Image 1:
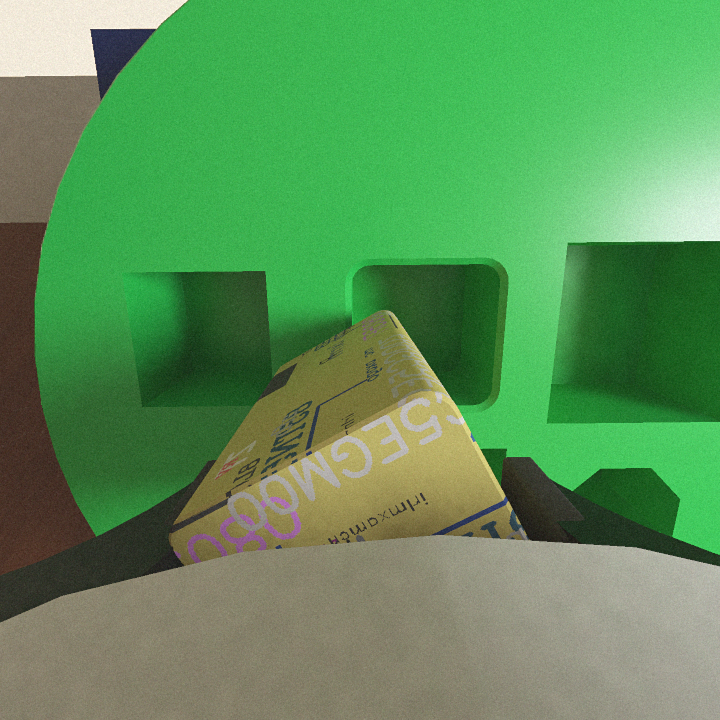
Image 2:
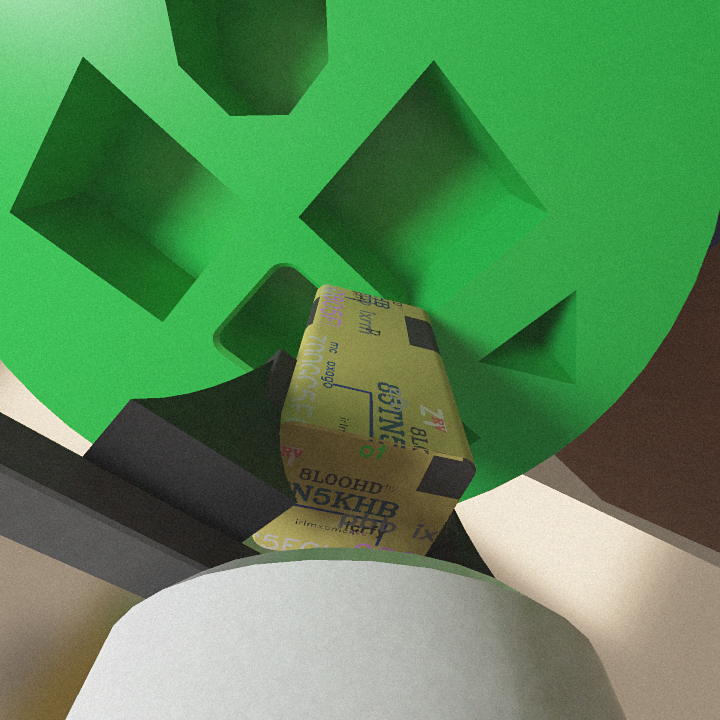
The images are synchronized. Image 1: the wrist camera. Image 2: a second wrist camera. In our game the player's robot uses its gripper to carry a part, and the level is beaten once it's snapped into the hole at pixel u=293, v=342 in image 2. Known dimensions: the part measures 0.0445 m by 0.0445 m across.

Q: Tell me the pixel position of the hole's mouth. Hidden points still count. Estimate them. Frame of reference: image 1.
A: (425, 339)
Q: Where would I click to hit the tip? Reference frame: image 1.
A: (362, 394)
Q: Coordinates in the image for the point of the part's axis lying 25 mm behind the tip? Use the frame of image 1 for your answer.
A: (364, 425)
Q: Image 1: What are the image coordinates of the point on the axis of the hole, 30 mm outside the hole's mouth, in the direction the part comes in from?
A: (446, 364)
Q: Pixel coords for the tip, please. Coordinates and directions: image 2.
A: (360, 345)
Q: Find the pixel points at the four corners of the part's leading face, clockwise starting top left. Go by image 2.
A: (320, 282), (429, 311), (395, 397), (299, 375)
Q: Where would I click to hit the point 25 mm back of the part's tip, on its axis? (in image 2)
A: (359, 380)
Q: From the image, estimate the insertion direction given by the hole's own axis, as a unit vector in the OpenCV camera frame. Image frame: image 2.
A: [0.03, -0.51, 0.86]
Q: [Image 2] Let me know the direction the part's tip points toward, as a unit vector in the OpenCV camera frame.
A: [0.03, -0.51, 0.86]
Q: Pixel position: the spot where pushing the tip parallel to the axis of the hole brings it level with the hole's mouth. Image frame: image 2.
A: (360, 344)
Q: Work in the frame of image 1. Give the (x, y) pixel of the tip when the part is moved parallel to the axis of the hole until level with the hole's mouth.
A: (362, 394)
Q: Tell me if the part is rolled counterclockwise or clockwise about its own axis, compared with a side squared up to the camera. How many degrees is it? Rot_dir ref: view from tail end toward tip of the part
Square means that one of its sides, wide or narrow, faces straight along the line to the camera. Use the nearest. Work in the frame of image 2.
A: 14 degrees clockwise
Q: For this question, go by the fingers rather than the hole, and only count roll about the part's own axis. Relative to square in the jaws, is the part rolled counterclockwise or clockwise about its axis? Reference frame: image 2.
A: Counterclockwise
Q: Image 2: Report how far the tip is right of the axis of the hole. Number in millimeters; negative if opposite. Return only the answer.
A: 27.3
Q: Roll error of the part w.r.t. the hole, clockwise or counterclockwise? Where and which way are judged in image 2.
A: Counterclockwise
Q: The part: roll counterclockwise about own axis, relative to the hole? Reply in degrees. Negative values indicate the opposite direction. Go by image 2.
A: 29
